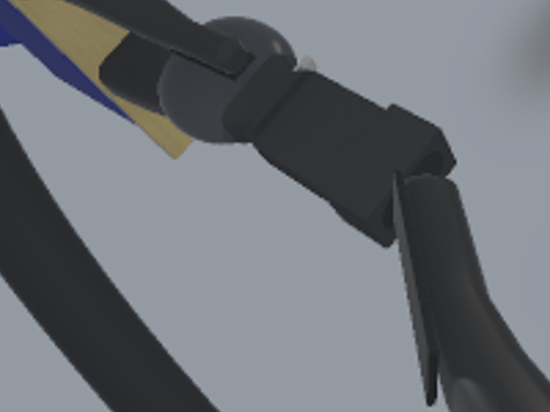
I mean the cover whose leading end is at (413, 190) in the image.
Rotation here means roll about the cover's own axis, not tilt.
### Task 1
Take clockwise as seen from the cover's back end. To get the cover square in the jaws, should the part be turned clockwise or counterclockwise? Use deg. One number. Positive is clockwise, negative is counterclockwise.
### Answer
-2
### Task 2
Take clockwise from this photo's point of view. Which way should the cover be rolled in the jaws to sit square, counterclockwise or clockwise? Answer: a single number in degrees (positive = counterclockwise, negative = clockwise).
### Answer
-2
